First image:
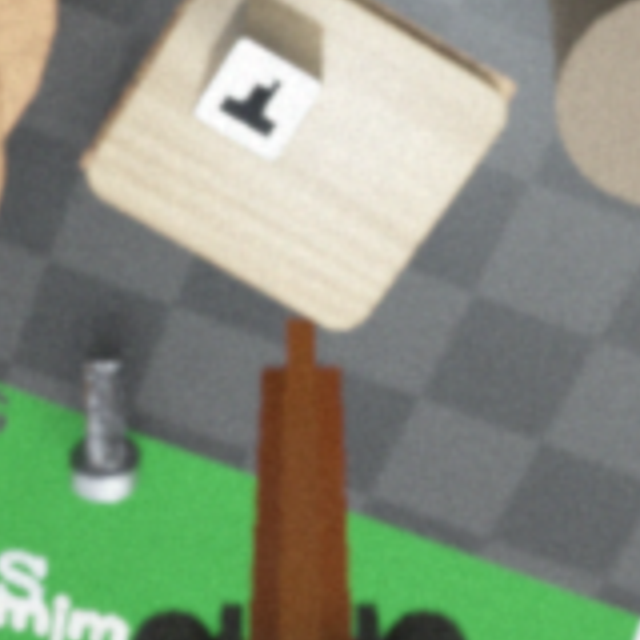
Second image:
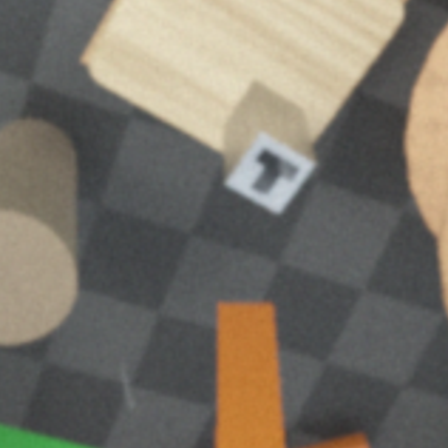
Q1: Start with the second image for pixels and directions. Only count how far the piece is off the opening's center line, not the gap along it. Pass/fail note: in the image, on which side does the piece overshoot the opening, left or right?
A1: Left
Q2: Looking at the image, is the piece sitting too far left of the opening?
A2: Yes
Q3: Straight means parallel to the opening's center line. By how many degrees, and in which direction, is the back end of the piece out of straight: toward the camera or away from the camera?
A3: 2°, toward the camera
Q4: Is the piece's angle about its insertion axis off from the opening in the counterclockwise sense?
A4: Yes.
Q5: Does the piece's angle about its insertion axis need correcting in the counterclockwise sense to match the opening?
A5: No.
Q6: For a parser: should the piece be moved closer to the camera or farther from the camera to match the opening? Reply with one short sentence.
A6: It should be moved farther from the camera.
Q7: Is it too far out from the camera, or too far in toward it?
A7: Too far in toward the camera, 6.3 mm.
